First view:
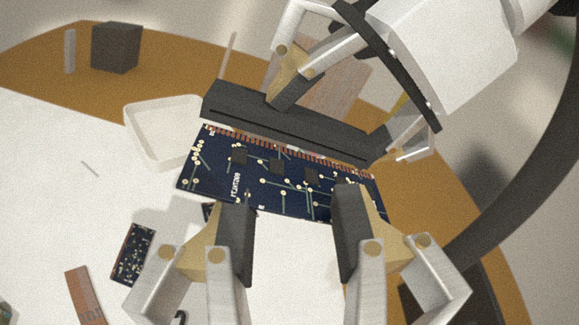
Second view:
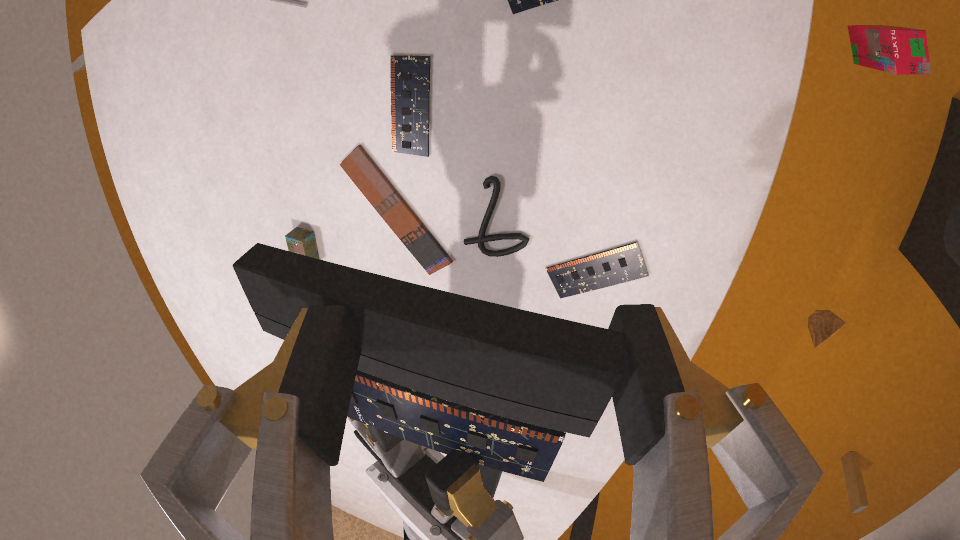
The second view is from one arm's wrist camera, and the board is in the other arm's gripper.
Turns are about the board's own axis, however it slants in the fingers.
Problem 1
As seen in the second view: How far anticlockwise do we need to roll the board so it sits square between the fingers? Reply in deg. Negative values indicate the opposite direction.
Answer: -25

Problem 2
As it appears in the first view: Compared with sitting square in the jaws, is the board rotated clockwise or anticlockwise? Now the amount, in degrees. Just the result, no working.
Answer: clockwise, 25 deg
